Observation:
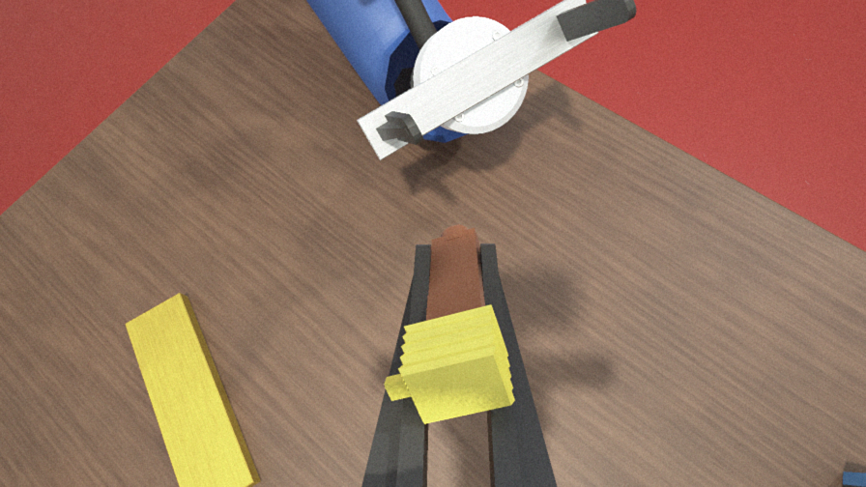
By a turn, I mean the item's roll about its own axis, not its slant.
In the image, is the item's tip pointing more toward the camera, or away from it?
away
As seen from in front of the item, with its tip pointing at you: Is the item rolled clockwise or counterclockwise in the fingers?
clockwise
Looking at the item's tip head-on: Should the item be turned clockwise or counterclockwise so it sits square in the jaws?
counterclockwise
